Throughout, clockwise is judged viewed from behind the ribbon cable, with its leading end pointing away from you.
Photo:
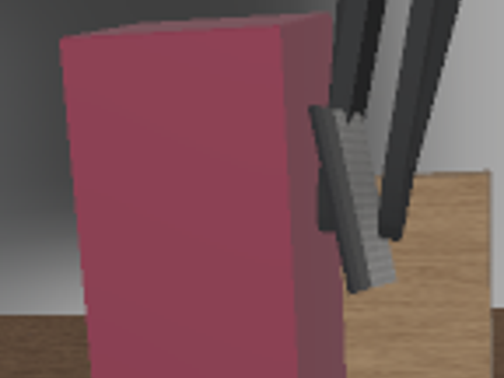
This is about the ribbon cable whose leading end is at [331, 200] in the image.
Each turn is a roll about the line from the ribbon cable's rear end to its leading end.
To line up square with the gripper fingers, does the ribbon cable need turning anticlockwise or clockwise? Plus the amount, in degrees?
Anticlockwise, 20.2°
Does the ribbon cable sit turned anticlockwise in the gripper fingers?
No
